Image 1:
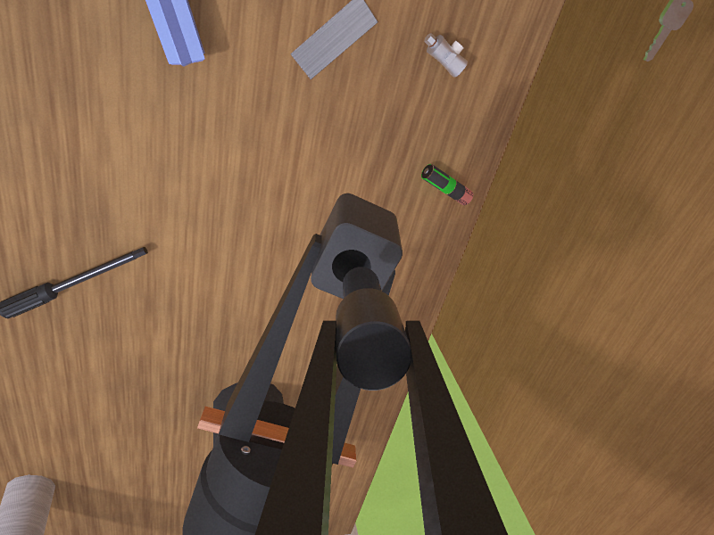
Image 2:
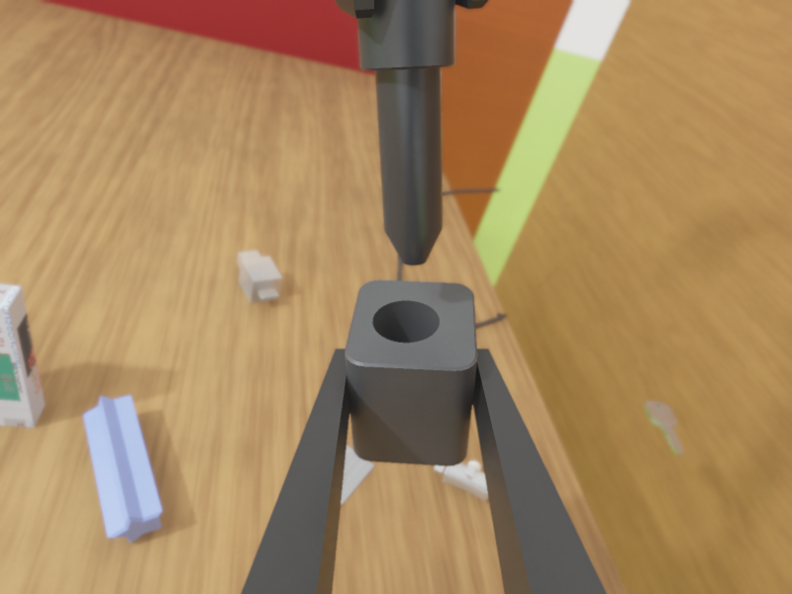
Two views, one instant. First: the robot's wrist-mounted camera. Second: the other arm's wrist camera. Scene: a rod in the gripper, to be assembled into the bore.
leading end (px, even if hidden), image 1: (359, 278)
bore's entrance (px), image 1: (351, 267)
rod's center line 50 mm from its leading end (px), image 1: (368, 323)
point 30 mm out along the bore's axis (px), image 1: (350, 303)
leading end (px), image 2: (414, 261)
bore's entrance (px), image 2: (406, 320)
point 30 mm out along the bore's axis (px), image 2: (406, 219)
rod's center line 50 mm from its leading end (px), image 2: (407, 45)
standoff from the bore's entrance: 15.6 mm
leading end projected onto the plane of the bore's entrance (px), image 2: (413, 310)
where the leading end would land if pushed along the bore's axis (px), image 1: (359, 260)
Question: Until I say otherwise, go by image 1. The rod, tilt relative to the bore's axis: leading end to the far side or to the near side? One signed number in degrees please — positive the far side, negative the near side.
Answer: 13.1
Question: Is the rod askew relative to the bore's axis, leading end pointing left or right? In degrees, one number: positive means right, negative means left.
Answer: -2.7
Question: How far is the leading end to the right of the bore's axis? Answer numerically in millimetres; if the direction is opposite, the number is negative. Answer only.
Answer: 3.6
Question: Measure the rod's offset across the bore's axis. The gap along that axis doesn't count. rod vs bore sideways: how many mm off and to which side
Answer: 3.6 mm, right
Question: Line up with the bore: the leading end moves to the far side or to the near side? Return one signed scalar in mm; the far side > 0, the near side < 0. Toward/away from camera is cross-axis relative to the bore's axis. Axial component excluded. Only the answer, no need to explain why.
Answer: 3.4
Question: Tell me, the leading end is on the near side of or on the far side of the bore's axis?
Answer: near side
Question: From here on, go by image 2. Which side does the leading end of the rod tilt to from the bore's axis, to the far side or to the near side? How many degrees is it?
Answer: near side, 13.2°
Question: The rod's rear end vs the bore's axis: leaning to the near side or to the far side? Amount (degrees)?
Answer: far side, 13.2°
